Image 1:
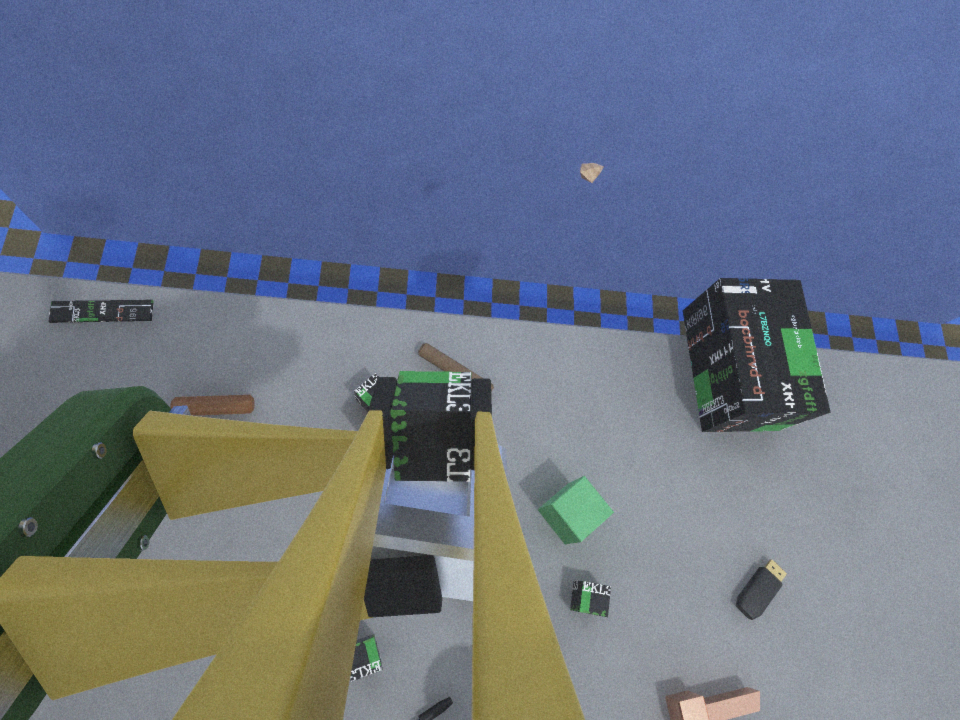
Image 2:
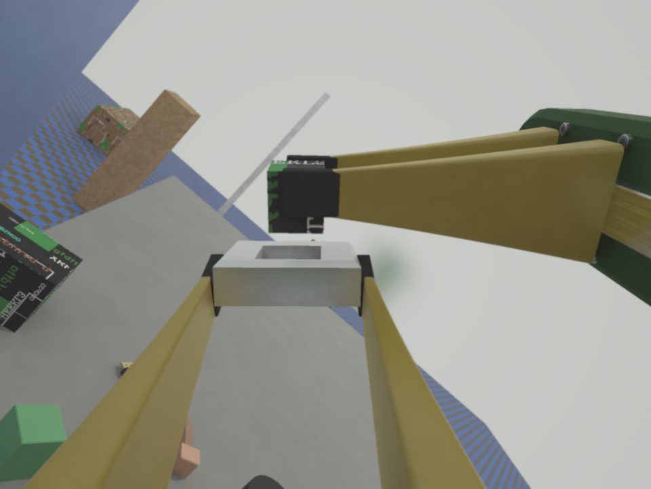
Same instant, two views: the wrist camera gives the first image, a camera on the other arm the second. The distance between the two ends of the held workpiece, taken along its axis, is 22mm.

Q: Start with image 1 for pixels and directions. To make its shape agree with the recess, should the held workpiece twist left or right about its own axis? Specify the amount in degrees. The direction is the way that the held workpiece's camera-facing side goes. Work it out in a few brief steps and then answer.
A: Across its leading end, its midline runs from (399, 458) to (470, 459)
Matched to the recess, that would run from (399, 457) to (470, 459)
So it's rolled about 1° right
Final answer: Left, 1 degree
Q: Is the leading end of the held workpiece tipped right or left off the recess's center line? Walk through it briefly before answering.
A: Leading end at (434, 458)
20 mm back along its center line: (433, 395)
If it were straight, that would be at (446, 396)
The difference has a component of 13.5 px left
At about 3.9 px/mm, that's 13.5 / 3.9 = 3.5 mm
Its tail end leans asin(3.5 / 20) = 10° that way, so its leading end points right
Final answer: Right
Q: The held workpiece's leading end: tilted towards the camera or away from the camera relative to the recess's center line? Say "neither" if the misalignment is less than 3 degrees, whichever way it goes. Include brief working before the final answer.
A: Leading end at (434, 458)
20 mm back along its center line: (433, 395)
If it were straight, that would be at (446, 396)
The difference has a component of 0.9 px towards the camera
At about 2.02 px/mm, that's 0.9 / 2.02 = 0.4 mm
Its tail end leans asin(0.4 / 20) = 1° that way, so its leading end points away from the camera
Final answer: neither
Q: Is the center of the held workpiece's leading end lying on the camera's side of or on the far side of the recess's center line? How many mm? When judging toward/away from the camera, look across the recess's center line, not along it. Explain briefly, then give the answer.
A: Image 1: leading end at (434, 458), recess at (430, 482)
Image 2: leading end at (297, 224), recess at (290, 251)
Let g be the gap along the axis, d the offset away from image 1's camera, and s the offset to the right in image 1
s ≈ -0.2 mm
In image 1 it looks 6.4 mm out along the axis: 0.78 g + 0.63 d = 6.4
In image 2 it looks 2.7 mm across the axis (right is positive): -0.99 d + 0.11 s = 2.7
Solving: g = 10.4 mm, d = -2.7 mm
Final answer: Camera's side, 2.7 mm
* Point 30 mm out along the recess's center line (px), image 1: (448, 392)
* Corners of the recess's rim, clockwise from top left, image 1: (395, 451), (471, 463), (469, 516), (383, 503)
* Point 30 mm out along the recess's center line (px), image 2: (289, 170)
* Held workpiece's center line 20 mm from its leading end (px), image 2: (297, 170)
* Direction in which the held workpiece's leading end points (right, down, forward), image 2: [-0.03, 0.93, 0.37]
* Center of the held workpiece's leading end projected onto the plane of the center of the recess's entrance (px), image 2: (297, 252)
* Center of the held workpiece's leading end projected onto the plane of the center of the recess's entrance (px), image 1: (428, 488)
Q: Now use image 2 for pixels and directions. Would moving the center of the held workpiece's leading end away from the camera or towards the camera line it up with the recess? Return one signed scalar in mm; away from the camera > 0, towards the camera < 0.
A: +0.4
